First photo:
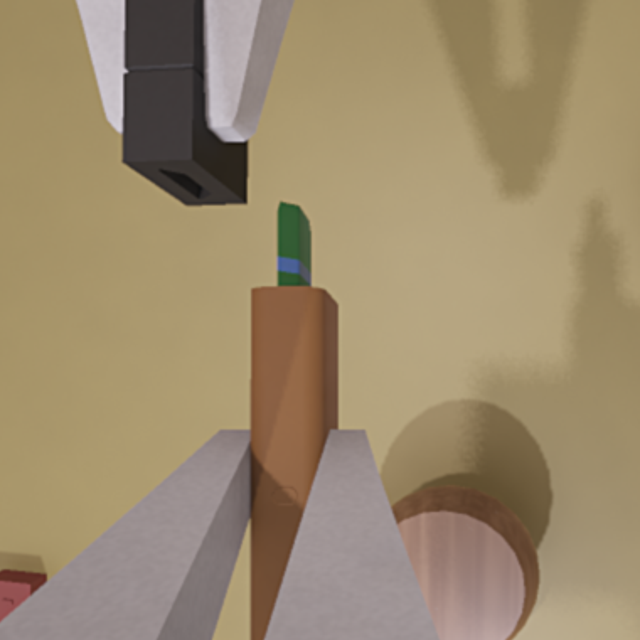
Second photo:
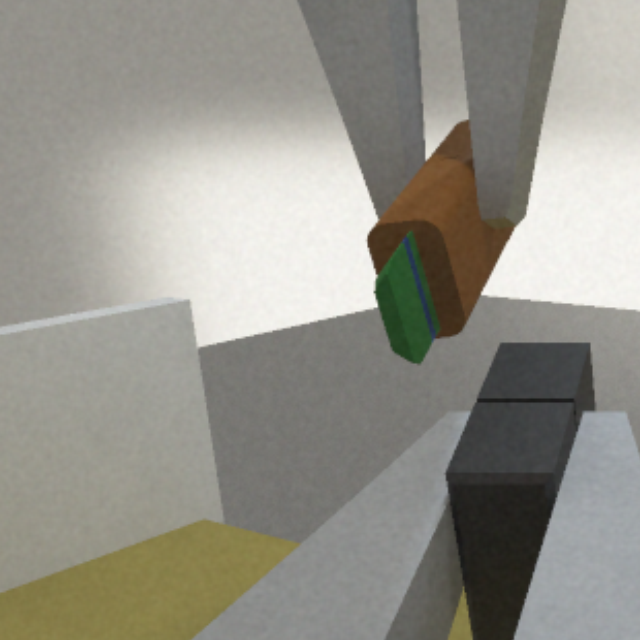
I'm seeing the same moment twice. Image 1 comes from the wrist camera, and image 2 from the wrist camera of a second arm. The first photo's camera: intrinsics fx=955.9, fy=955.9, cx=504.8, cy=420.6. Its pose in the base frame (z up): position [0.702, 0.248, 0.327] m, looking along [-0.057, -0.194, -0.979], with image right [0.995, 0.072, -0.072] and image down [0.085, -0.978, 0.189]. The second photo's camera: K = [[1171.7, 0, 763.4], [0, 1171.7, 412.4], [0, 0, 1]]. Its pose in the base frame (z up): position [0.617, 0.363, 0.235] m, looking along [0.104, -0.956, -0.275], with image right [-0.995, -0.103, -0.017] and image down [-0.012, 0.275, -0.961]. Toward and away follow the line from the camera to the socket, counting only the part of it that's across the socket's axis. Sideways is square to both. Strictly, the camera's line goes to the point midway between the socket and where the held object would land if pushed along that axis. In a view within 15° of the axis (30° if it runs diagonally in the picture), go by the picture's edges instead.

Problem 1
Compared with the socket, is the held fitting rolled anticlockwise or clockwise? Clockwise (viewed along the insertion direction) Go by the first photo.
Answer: clockwise
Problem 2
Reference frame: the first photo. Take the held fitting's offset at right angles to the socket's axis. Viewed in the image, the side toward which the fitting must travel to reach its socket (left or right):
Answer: Left
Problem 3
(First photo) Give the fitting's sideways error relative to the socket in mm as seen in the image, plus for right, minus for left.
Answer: +13.0 mm
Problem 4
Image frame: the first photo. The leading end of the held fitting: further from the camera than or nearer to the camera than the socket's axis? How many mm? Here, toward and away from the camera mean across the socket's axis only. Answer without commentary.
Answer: 14.0 mm nearer
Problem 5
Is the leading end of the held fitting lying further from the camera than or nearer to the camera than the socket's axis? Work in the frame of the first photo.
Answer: nearer
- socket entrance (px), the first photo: [189, 184]
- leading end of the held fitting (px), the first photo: [296, 213]
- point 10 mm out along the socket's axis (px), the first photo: [188, 260]
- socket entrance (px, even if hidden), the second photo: [553, 423]
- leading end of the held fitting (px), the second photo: [392, 320]
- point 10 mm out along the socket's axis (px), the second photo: [567, 376]
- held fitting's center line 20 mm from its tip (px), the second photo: [438, 249]
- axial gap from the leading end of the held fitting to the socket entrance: 6.8 mm
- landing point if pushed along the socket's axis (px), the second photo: [373, 350]
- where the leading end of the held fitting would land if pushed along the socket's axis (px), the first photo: [296, 157]
